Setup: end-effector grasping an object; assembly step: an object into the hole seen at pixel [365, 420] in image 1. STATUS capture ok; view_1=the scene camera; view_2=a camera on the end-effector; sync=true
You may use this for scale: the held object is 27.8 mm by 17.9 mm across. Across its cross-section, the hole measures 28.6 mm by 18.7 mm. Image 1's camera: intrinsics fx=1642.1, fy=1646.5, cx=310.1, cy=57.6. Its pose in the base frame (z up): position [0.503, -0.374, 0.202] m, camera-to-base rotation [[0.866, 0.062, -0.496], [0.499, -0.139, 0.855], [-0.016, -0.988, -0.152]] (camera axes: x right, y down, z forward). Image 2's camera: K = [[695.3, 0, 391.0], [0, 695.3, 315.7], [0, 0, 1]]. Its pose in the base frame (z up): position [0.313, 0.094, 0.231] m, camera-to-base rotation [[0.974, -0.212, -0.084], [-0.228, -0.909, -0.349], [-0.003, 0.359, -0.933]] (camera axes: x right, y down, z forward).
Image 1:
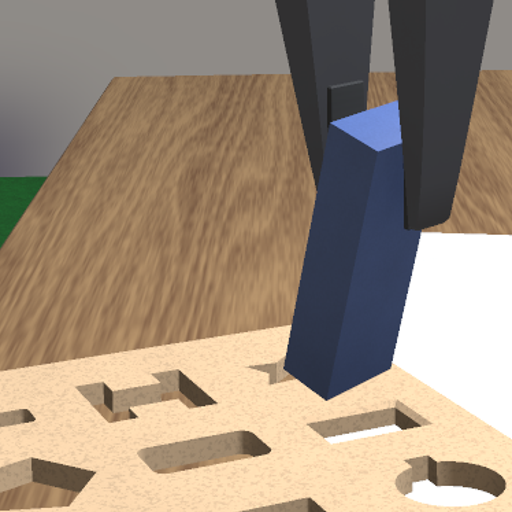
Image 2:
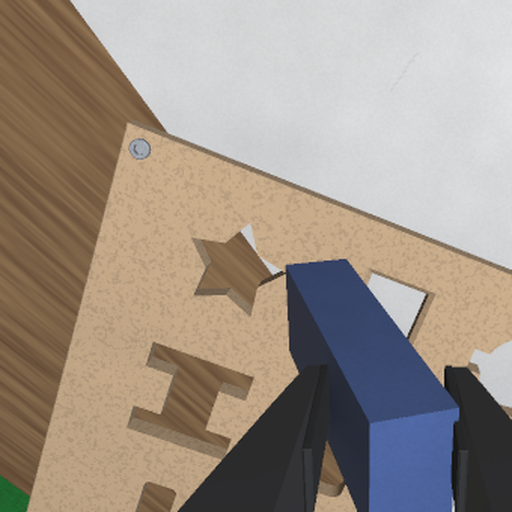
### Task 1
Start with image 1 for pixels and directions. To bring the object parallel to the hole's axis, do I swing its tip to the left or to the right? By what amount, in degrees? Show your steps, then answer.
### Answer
Tip at (337, 369)
50 mm back along its center line: (367, 224)
If it were straight, that would be at (335, 203)
The difference has a component of 32.0 px to the right
At about 3.5 px/mm, that's 32.0 / 3.5 = 9.1 mm
Its tail end leans asin(9.1 / 50) = 10° that way, so its tip points to the left
=> right, 10°
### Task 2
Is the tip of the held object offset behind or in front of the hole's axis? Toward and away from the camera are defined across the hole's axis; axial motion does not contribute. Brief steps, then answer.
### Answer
Image 1: tip at (337, 369), hole at (365, 420)
Image 2: tip at (317, 305), hole at (383, 326)
Let g be the gap along the axis, d the offset away from image 1's camera, and s the offset to the right in image 1
s ≈ -7.8 mm
In image 1 it looks 14.9 mm out along the axis: 0.93 g + 0.36 d = 14.9
In image 2 it looks -5.3 mm out along the axis: 0.37 g - 0.67 d - 0.65 s = -5.3
Solving: g = 8.3 mm, d = 20.0 mm
=> behind
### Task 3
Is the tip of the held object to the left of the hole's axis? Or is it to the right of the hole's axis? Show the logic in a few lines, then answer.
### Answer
Tip at (337, 369), hole at (365, 420)
Gap along the axis ≈ 8.2 mm
Pushed straight in, it lands at (337, 395)
Its miss has a component of 27.1 px to the left
Scale that way ≈ 3.46 px/mm
Offset = 27.1 / 3.46 = 7.8 mm
=> left
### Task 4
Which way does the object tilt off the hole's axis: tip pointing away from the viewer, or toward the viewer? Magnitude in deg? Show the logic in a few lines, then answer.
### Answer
If it were straight, the object would be seen about 71° from end-on
It's seen about 55° from end-on
Its tail end leans 71 - 55 = 16° toward the viewer, so its tip points away from the viewer
=> away, 16°
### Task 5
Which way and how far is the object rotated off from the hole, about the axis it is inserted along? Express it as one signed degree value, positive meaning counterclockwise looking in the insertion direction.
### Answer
+22°
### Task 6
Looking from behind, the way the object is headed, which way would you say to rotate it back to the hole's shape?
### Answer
Clockwise.
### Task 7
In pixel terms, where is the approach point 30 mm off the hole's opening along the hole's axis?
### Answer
(364, 318)
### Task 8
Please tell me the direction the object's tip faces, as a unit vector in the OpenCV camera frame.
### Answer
[-0.16, 0.89, 0.42]
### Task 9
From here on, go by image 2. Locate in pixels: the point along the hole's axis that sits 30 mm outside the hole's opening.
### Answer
(381, 367)
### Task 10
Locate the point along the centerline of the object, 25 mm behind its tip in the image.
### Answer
(338, 343)
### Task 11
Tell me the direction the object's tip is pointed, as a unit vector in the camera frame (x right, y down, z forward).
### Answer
[-0.32, -0.42, 0.85]
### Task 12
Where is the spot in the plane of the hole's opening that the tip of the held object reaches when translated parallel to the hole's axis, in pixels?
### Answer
(320, 296)
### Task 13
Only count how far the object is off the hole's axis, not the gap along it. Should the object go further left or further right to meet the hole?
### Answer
right
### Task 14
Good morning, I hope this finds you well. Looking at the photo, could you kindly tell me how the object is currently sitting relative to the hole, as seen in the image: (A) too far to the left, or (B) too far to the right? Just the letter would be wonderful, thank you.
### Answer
A
